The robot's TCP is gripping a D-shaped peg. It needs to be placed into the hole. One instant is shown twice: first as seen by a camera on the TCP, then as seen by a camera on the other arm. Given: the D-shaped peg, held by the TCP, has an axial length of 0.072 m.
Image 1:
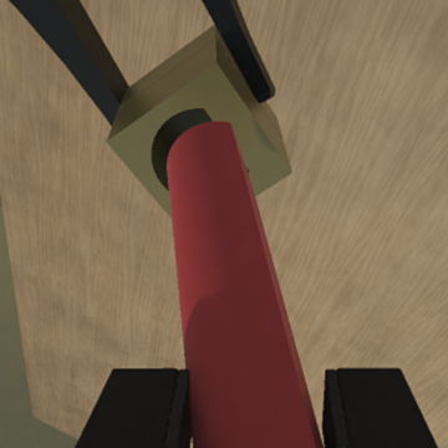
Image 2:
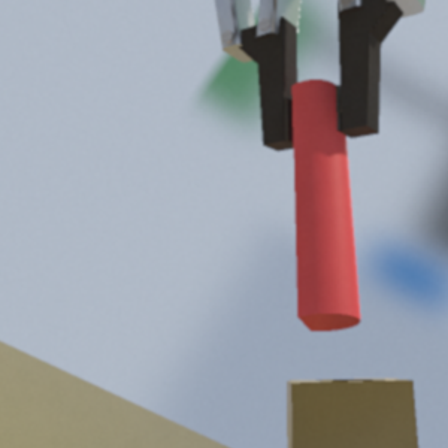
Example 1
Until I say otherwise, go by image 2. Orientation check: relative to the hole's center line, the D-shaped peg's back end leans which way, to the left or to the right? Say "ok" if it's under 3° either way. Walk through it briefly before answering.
Leading end at [324, 323]
50 mm back along its center line: [316, 157]
If it were straight, that would be at [318, 143]
The difference has a component of 2.5 px to the left
At about 3.41 px/mm, that's 2.5 / 3.41 = 0.7 mm
Its back end leans asin(0.7 / 50) = 1° that way, so its leading end points to the right
So: ok
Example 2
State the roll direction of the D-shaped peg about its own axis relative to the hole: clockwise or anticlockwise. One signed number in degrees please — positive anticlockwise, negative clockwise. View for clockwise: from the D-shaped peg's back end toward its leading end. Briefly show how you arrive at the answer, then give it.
Across its leading end, its midline runs from [297, 325] to [352, 320]
Matched to the hole, that would run from [296, 323] to [352, 322]
So it's rolled about 17° clockwise
So: -17
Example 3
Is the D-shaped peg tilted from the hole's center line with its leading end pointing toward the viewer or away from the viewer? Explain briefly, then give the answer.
If it were straight, the D-shaped peg would be seen about 94° from end-on
It's seen about 104° from end-on
Its back end leans 104 - 94 = 10° away from the viewer, so its leading end points toward the viewer
So: toward
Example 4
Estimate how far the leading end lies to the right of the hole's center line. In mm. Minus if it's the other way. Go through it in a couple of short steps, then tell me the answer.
Leading end at [324, 323], hole at [344, 380]
Gap along the axis ≈ 14.1 mm
Pushed straight in, it lands at [326, 380]
Its miss has a component of 17.5 px to the left
Scale that way ≈ 3.99 px/mm
Offset = 17.5 / 3.99 = 4.4 mm
So: -4.4
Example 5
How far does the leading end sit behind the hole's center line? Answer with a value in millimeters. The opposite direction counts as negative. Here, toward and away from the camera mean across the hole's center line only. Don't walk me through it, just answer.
-2.0
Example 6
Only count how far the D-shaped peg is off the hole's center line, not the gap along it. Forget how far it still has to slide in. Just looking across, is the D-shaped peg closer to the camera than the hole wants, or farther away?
closer
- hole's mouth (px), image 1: [201, 157]
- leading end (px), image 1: [216, 166]
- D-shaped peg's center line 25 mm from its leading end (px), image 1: [232, 244]
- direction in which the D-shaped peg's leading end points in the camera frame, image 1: [-0.17, -0.65, 0.74]
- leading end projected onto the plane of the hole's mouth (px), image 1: [215, 140]
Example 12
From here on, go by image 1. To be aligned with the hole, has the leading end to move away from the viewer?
yes
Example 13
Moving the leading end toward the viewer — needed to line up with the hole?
no
